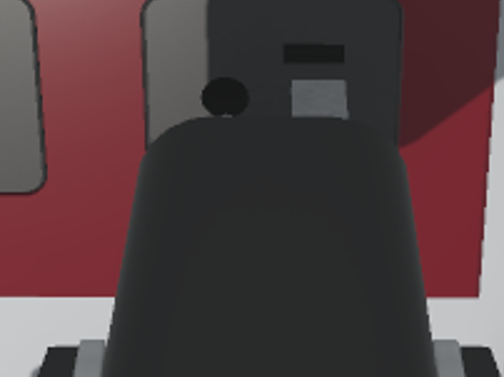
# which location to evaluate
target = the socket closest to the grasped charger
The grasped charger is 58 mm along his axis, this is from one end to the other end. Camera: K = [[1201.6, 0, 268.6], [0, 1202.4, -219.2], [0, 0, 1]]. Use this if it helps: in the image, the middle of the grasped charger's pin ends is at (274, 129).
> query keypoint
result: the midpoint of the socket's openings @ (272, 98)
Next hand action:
It's lined up and straight, so push it straight in.
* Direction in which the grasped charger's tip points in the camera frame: [0.01, -0.33, 0.94]
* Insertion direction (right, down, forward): [0.01, -0.33, 0.94]
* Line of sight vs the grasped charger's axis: 35 degrees
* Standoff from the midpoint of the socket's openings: 6.3 mm
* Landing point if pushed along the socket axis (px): (274, 98)
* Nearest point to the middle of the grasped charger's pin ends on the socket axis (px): (272, 128)
